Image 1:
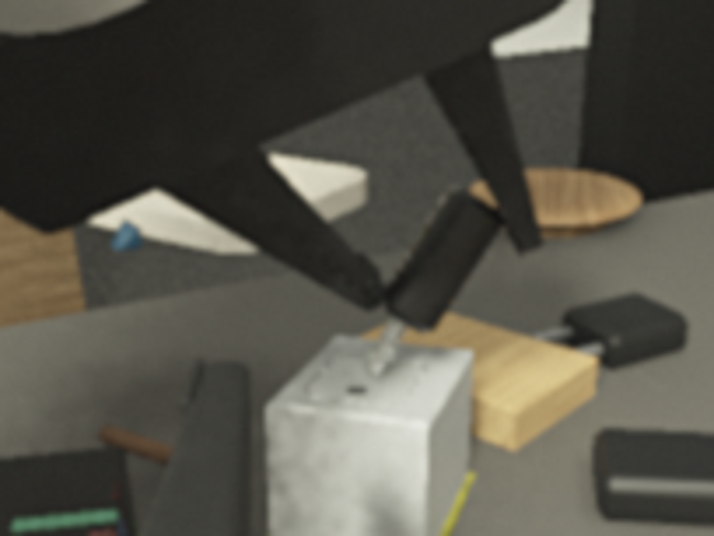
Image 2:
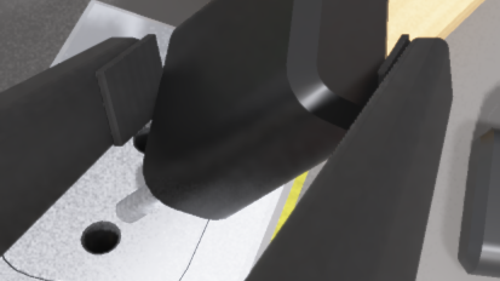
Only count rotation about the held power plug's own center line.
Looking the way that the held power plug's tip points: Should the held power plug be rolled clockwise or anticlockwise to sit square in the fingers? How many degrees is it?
clockwise, 13°
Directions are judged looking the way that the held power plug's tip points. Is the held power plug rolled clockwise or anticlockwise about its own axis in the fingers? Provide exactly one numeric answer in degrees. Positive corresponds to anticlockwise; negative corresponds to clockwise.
13
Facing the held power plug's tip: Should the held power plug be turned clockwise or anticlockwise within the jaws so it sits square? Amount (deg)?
anticlockwise, 13°
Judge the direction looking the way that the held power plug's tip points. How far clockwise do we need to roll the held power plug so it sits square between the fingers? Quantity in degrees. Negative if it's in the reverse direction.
13
